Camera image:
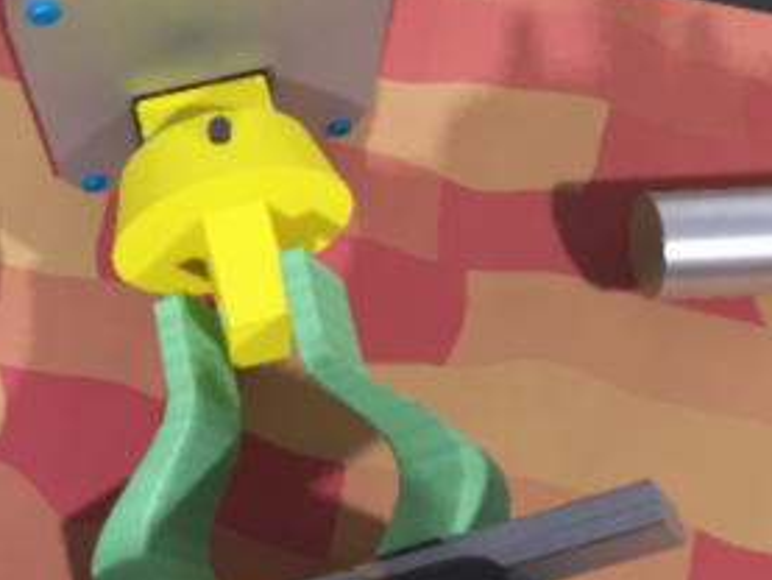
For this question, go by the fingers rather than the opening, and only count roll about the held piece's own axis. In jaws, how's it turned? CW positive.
+25°
